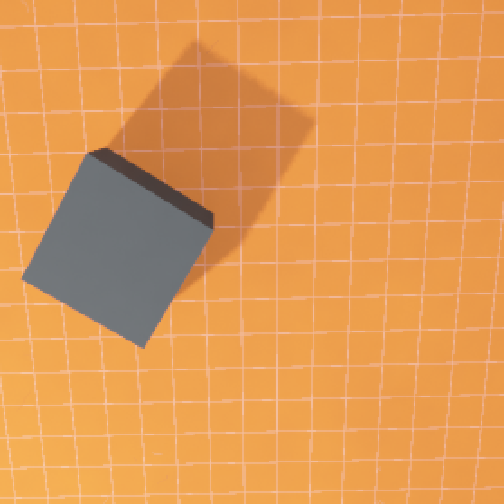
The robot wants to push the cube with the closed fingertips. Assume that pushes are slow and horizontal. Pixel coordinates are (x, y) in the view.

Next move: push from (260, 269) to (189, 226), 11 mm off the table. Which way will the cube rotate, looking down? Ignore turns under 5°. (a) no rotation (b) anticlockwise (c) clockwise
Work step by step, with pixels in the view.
In the view, it goes mostly left.
The center of mass is at (124, 244). Projected to the push's height, it's at (128, 238).
The push's line passes above the center of mass.
Pushing left, above the center of mass, turns it counterclockwise.
Answer: b
